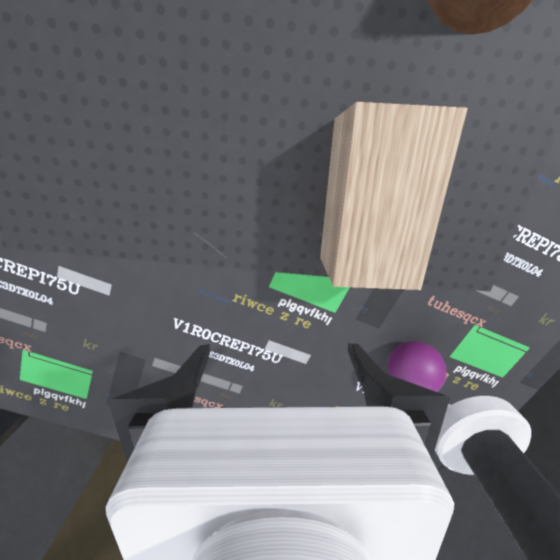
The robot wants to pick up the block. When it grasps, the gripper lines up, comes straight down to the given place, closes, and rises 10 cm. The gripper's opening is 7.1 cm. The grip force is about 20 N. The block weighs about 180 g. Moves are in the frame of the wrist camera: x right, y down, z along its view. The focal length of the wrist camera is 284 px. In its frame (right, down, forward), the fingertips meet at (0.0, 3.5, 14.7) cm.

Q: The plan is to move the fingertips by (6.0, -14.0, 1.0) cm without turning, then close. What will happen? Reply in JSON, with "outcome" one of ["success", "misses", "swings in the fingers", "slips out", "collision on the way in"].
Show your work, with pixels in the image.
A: Open fingertips: (322, 89) and (450, 88)
Their height above the table: 3.0 cm
Way in: clear.
Between the pads: nothing. They close 0.8 cm to the side of it.
Answer: {"outcome": "misses"}
